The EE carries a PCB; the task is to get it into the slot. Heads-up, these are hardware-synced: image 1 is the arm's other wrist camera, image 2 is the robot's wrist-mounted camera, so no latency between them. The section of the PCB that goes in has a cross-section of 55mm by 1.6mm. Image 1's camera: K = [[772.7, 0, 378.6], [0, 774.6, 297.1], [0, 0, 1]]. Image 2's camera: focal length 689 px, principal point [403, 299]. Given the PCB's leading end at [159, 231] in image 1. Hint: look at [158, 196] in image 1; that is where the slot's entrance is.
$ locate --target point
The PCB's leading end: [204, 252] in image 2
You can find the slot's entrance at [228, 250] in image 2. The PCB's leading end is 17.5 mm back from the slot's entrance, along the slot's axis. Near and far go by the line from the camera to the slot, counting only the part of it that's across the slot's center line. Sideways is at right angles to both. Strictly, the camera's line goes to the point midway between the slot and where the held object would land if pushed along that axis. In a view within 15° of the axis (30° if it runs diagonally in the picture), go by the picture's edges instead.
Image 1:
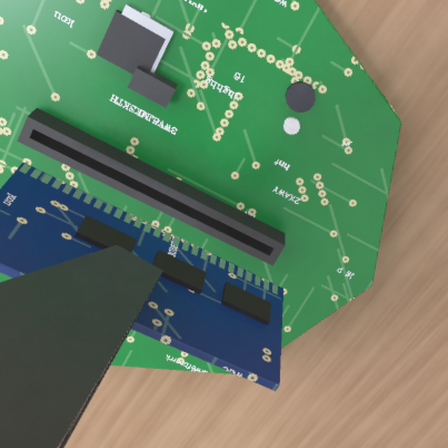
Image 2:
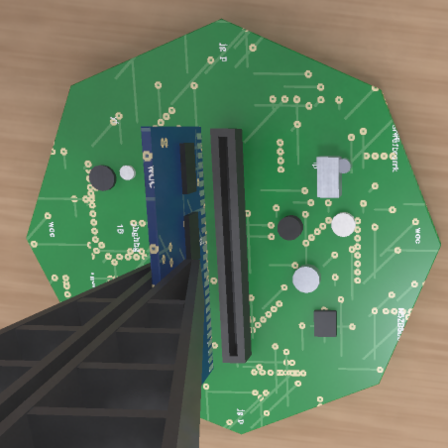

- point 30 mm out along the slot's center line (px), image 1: [136, 254]
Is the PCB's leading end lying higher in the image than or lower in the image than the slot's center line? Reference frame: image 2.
higher
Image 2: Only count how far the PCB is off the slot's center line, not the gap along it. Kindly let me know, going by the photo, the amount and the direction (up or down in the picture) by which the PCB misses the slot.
Up, 3 mm
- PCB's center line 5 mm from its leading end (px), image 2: [198, 256]
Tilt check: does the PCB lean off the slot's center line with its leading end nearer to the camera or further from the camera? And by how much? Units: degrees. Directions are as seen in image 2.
3° further
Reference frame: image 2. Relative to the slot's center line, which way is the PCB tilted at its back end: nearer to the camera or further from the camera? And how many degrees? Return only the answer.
3° nearer
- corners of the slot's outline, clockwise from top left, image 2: [218, 137], [227, 137], [237, 355], [229, 355]
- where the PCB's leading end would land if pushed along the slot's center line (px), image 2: [225, 240]
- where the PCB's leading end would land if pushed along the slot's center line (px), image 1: [170, 199]
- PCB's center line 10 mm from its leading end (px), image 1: [151, 255]
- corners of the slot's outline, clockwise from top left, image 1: [34, 129], [273, 248], [268, 255], [30, 138]
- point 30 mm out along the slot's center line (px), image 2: [189, 275]
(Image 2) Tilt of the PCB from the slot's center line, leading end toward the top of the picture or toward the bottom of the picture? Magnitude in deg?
2° up
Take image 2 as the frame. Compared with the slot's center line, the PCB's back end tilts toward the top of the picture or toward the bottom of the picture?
down
